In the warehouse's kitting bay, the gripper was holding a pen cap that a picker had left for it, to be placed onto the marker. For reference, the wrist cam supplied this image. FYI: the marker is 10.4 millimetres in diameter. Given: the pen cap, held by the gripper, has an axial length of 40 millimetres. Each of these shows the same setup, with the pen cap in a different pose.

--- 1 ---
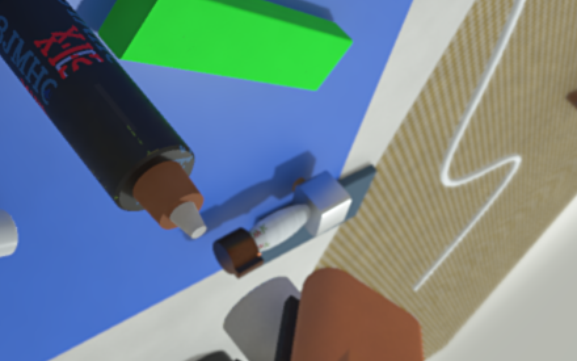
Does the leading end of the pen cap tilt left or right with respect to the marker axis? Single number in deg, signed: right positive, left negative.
0.0
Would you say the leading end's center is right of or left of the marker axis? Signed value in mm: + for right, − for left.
0.0
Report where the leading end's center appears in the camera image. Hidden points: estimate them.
[255, 302]
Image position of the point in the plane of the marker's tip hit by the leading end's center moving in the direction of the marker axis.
[199, 232]
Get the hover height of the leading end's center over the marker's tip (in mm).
17.3

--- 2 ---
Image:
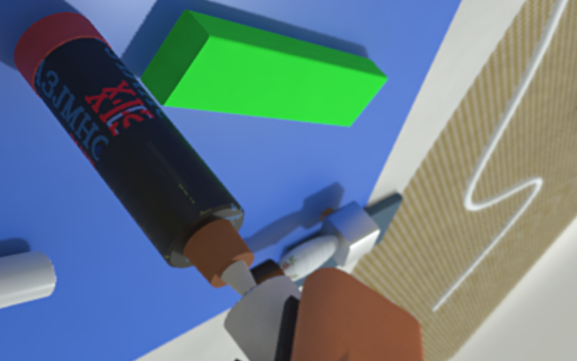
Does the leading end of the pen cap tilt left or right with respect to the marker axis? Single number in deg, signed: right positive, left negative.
0.3
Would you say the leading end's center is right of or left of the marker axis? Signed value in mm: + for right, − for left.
-0.2
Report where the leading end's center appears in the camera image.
[256, 301]
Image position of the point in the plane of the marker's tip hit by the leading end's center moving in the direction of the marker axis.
[246, 288]
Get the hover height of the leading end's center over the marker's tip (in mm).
3.1

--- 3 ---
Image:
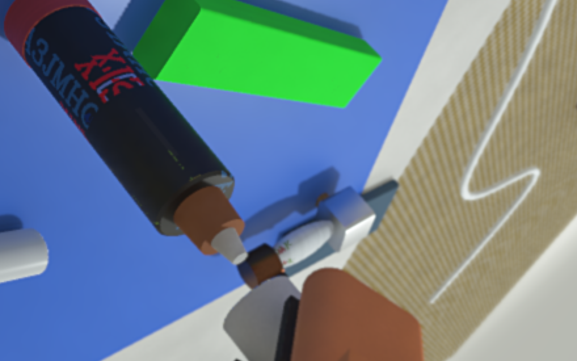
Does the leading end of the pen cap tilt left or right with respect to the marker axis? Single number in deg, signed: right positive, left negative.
-0.4
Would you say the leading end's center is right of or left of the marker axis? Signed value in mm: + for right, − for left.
-2.7
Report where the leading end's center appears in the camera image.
[255, 302]
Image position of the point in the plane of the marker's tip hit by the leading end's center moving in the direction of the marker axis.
[228, 268]
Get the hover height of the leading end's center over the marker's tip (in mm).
8.4

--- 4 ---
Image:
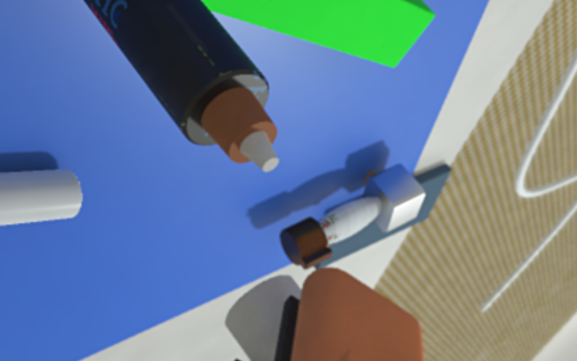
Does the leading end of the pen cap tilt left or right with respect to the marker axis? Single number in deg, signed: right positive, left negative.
-0.7
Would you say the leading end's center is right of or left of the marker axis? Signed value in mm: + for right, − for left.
-15.4
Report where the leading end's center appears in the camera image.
[258, 300]
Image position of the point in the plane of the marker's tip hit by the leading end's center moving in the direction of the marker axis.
[225, 254]
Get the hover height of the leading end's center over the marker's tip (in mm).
11.3

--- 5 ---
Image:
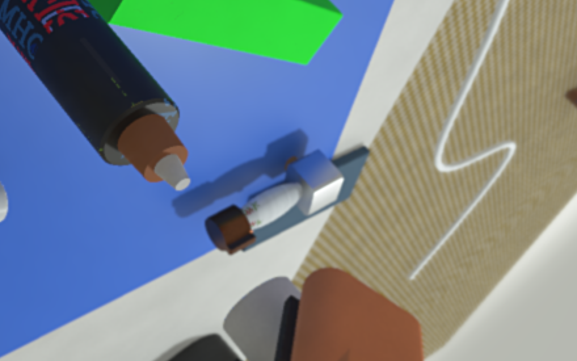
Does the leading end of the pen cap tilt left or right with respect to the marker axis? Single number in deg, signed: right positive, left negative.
0.0
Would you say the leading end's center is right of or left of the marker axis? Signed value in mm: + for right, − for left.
-3.2
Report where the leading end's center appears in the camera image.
[255, 302]
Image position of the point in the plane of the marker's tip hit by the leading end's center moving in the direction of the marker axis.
[171, 198]
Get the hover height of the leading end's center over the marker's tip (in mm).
26.1

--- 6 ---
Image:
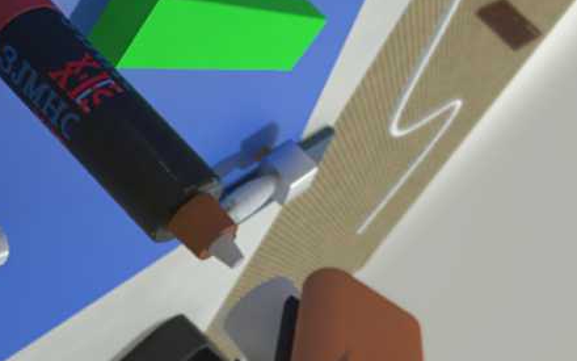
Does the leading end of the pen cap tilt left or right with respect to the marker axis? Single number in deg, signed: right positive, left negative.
4.1
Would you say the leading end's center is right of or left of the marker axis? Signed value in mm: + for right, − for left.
-2.6
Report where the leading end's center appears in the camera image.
[255, 302]
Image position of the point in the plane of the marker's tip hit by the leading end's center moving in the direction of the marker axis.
[223, 268]
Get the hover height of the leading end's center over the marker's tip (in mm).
8.4

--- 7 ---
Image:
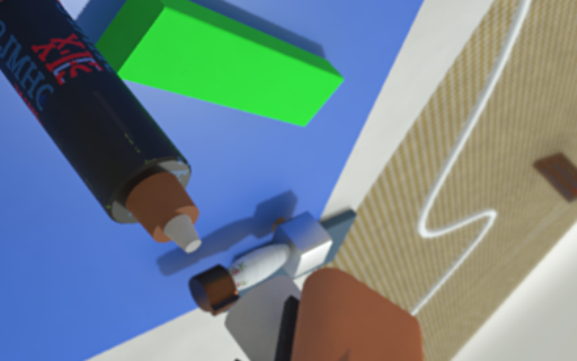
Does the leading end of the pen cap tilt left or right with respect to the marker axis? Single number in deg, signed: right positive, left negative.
1.0
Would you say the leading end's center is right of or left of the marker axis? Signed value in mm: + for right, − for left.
2.9
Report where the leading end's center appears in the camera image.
[258, 301]
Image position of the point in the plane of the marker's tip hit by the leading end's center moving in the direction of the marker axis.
[214, 245]
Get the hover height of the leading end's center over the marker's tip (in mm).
13.8

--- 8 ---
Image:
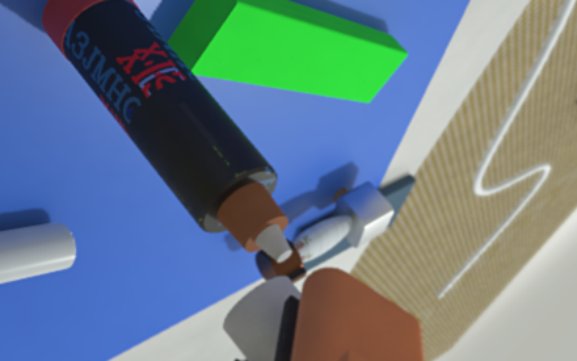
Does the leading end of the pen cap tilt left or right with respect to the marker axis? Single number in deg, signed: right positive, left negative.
-0.8
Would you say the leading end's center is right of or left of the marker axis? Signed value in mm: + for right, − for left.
-9.0
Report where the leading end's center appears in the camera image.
[255, 302]
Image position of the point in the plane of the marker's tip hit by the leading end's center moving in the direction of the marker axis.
[245, 289]
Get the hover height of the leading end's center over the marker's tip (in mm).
3.2
